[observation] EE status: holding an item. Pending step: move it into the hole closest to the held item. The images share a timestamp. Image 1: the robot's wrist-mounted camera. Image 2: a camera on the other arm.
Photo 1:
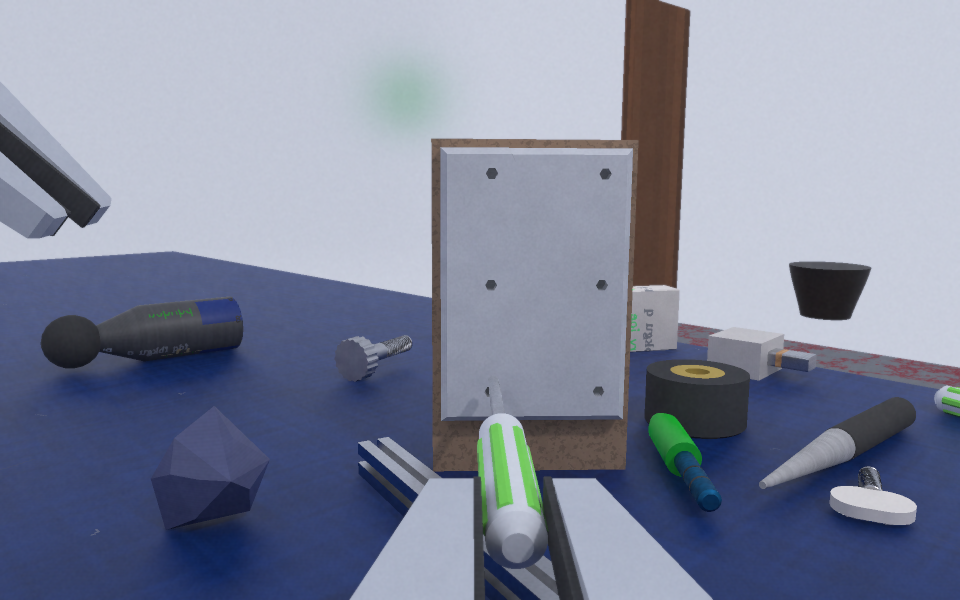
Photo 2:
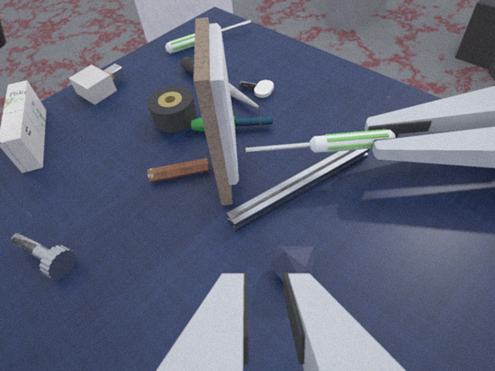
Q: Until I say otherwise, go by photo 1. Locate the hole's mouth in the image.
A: (490, 392)

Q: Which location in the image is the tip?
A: (493, 380)

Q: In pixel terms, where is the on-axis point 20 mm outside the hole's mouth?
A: (494, 413)

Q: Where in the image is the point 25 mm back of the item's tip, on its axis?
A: (497, 408)

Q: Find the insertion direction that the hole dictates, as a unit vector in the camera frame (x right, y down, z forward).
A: [-0.04, -0.16, 0.99]

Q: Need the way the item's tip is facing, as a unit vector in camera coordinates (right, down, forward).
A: [-0.02, -0.17, 0.98]

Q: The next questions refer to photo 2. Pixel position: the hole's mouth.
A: (236, 157)

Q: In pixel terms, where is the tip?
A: (245, 150)

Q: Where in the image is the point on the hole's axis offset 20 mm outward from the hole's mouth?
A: (267, 154)

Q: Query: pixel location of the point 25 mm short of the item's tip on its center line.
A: (284, 147)

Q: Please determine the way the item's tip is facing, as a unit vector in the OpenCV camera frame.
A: [-1.00, 0.09, 0.01]

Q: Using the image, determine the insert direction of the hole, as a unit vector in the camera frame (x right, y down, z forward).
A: [-0.99, 0.11, 0.01]

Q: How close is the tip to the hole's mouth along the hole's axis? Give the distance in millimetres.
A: 6.6 mm

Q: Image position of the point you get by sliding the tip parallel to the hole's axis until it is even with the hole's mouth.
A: (235, 151)

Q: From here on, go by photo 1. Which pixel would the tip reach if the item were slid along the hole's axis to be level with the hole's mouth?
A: (492, 374)

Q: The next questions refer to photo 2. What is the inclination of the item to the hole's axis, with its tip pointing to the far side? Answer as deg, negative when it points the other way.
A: 0

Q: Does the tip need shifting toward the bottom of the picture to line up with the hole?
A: yes

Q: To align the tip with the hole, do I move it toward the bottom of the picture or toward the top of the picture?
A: down

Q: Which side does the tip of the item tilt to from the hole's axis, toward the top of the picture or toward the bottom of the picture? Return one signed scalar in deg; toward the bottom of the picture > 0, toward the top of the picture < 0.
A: -1

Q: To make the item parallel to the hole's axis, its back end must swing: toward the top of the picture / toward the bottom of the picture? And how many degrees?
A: 1 degree up

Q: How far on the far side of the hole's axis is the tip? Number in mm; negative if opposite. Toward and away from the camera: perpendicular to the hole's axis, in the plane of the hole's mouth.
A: -3.5

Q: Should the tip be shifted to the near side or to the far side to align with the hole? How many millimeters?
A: 3.5 mm to the far side

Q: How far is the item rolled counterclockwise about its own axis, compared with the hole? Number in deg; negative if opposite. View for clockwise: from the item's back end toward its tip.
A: -16

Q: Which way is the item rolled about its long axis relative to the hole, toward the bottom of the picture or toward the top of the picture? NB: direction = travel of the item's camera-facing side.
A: up

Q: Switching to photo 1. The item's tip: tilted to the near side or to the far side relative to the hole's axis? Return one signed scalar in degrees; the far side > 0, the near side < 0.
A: 0
